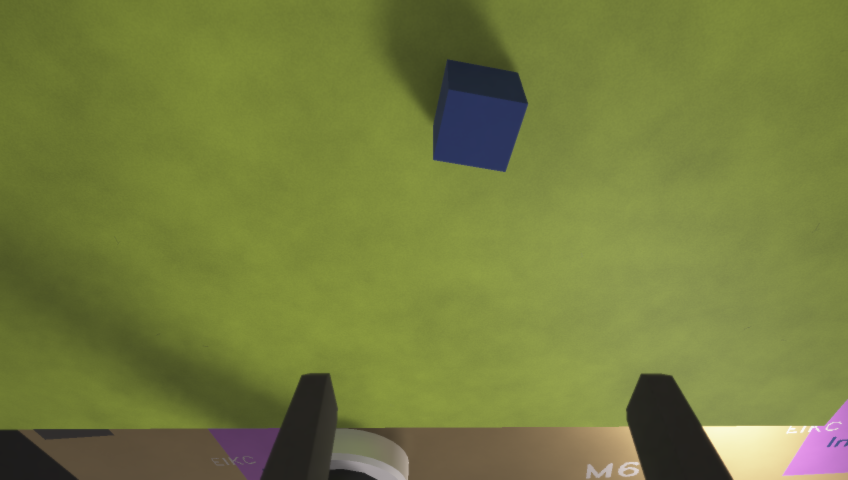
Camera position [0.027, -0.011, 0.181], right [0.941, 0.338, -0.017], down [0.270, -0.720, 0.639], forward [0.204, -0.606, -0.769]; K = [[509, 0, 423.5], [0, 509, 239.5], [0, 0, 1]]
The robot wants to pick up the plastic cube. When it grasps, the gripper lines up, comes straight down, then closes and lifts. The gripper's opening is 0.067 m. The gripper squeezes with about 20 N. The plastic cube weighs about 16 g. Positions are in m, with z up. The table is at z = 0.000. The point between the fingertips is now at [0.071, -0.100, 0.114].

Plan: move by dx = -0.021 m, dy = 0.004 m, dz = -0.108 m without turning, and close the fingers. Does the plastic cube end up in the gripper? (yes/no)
no

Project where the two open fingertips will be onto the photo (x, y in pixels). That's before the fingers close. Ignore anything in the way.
[325, 126] and [504, 124]

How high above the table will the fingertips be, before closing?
0.007 m

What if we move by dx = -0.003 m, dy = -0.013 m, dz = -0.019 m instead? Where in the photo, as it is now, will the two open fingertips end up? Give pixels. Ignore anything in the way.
[322, 352] and [573, 352]

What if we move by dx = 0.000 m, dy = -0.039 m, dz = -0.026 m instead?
[317, 387] and [533, 388]

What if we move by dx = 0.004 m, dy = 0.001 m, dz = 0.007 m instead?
[348, 421] and [661, 423]

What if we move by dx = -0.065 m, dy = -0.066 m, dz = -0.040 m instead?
[121, 354] and [317, 354]

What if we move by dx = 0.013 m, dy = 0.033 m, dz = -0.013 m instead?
[439, 265] and [760, 264]

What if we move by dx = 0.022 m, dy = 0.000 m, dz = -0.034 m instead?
[426, 304] and [663, 304]
